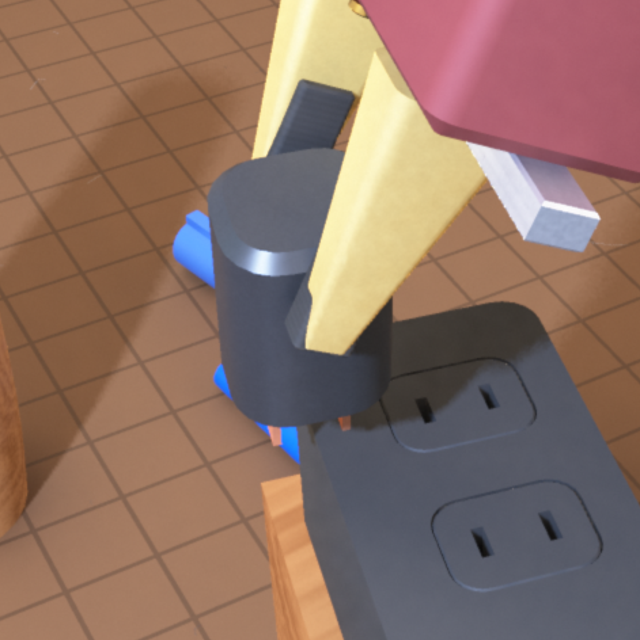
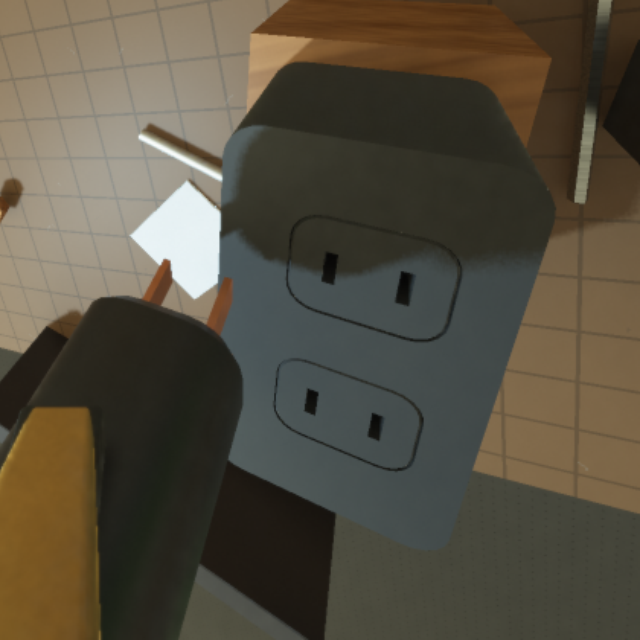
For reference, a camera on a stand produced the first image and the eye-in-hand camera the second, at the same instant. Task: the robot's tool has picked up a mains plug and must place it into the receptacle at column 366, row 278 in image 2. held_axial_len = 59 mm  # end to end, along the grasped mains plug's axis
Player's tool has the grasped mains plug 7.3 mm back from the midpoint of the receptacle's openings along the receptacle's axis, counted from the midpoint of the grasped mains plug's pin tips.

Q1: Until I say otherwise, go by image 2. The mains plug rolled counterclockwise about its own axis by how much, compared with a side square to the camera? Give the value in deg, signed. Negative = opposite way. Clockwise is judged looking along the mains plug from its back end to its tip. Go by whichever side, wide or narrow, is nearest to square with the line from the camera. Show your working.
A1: Across its tip, its midline runs from [165, 267] to [232, 288]
Square to the camera, that would run from [166, 260] to [231, 295]
So it's rolled about 18° counterclockwise
Answer: 18

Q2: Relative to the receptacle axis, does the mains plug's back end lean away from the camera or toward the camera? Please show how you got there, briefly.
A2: Tip at [198, 277]
30 mm back along its center line: [129, 433]
If it were straight, that would be at [126, 412]
The difference has a component of 20.1 px away from the camera
At about 4.2 px/mm, that's 20.1 / 4.2 = 4.8 mm
Its back end leans asin(4.8 / 30) = 9° that way, so its tip points toward the camera
Answer: Away

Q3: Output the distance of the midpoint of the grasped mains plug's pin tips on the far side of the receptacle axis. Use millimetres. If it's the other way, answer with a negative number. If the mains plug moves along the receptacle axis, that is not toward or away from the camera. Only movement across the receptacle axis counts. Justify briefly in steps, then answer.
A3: Image 2: tip at [198, 277], receptacle at [366, 278]
Image 1: tip at [308, 425], receptacle at [457, 403]
Let g be the gap along the axis, d the offset away from image 2's camera, and s the offset to the right in image 2
s ≈ -28.7 mm
In image 2 it looks 6.7 mm out along the axis: 0.63 g + 0.76 d + 0.18 s = 6.7
In image 1 it looks -3.6 mm out along the axis: 0.73 g - 0.67 d + 0.09 s = -3.6
Solving: g = 7.3 mm, d = 9.5 mm
Answer: 9.5
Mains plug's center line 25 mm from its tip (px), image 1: [305, 336]
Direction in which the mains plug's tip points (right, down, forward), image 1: [-0.09, 0.68, 0.72]
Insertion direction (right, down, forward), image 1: [-0.04, 0.79, 0.61]
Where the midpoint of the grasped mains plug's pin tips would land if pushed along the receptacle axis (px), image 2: [210, 255]
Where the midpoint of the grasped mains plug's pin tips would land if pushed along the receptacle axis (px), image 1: [310, 454]

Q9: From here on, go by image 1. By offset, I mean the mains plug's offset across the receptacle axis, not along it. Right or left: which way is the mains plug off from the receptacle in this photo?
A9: It's off to the left.
